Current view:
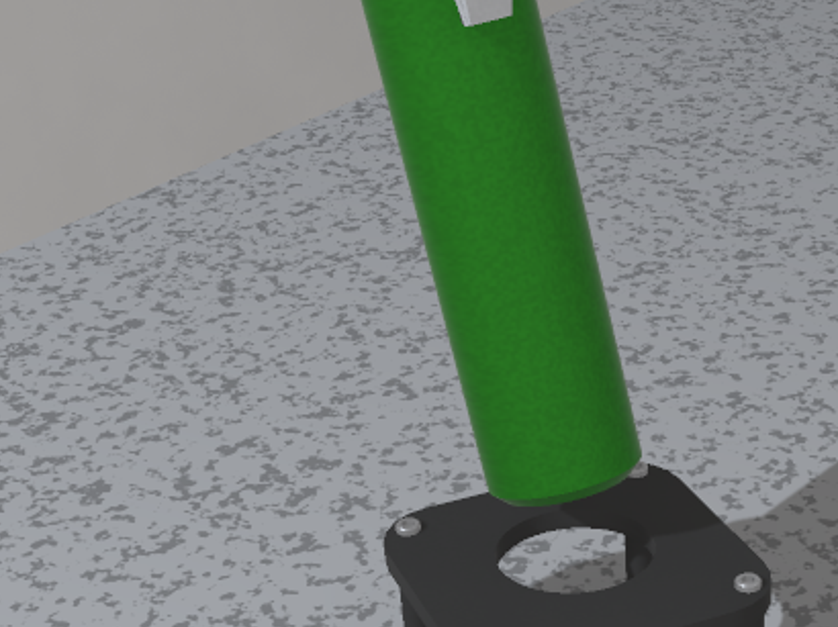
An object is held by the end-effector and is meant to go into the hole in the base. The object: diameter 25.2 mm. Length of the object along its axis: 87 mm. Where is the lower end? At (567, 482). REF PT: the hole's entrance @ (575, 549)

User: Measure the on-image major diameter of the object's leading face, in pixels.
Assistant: 133 px
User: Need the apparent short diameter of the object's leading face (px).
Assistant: 37 px
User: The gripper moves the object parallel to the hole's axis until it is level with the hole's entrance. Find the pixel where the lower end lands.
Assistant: (571, 540)
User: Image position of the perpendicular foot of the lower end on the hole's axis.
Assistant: (571, 490)
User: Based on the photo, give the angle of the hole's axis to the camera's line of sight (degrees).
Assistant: 59°
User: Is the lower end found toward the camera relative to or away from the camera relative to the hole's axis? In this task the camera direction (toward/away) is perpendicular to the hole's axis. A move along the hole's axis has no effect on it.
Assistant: Away
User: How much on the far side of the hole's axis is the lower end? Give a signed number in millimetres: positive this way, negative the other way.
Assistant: 2.8
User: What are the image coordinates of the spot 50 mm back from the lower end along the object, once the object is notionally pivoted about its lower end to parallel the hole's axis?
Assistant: (551, 184)
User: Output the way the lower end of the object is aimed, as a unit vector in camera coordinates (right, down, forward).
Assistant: [0.23, 0.93, 0.30]
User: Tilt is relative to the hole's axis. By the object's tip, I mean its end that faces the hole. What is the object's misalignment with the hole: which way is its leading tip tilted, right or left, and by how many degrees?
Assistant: Right, 10 degrees
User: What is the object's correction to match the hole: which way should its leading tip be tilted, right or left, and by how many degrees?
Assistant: Left, 10 degrees
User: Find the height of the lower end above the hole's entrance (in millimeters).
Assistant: 10.9 mm
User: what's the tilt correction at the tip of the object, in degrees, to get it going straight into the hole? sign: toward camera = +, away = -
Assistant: -13°
